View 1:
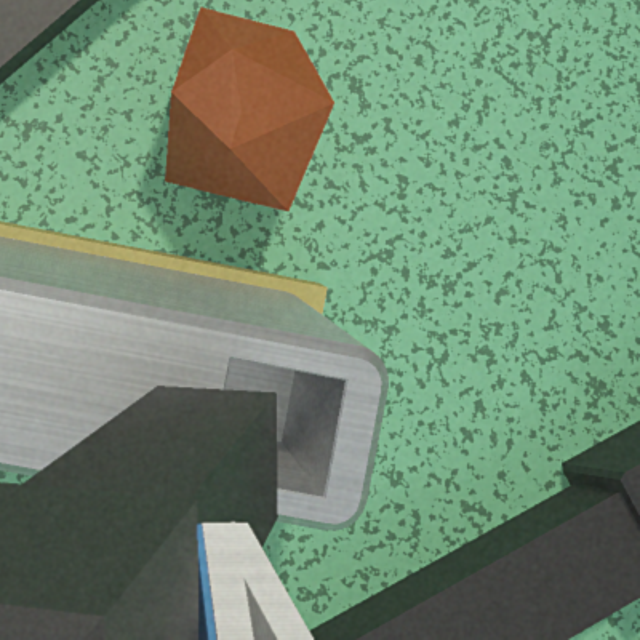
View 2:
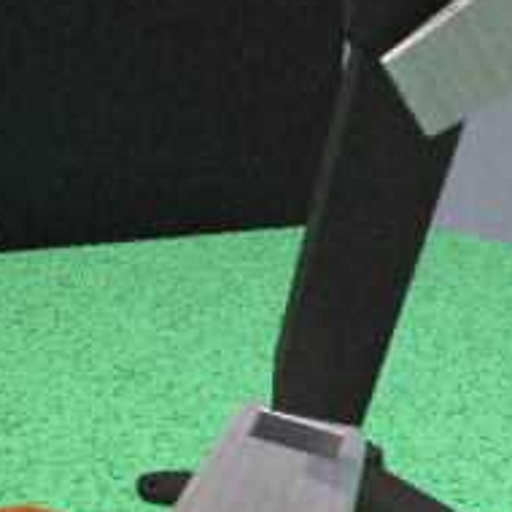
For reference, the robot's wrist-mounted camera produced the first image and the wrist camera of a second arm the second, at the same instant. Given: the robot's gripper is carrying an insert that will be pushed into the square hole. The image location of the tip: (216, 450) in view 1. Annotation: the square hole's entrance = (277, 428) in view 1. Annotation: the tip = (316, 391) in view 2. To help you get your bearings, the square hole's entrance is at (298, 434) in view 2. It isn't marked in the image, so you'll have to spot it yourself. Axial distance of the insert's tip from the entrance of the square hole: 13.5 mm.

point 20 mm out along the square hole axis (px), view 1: (309, 468)
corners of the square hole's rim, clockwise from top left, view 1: (231, 358), (346, 380), (323, 497), (208, 476)
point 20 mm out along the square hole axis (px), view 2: (324, 343)
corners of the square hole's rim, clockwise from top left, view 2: (262, 408), (344, 433), (336, 461), (247, 434)
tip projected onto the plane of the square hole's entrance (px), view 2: (298, 454)
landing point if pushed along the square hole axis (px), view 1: (201, 424)
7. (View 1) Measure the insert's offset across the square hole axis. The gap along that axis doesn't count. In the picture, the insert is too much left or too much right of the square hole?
Too much left
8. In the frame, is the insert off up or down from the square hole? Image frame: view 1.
up
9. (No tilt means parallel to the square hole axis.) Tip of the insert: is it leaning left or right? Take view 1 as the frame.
Right.
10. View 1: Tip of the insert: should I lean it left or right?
Left.
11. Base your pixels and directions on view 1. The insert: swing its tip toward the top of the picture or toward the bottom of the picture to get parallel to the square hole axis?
up
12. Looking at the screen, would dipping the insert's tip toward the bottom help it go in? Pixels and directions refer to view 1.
No
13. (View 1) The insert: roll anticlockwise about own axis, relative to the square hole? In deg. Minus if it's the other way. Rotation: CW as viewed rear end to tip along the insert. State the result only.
12
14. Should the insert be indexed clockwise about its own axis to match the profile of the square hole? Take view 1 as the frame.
yes
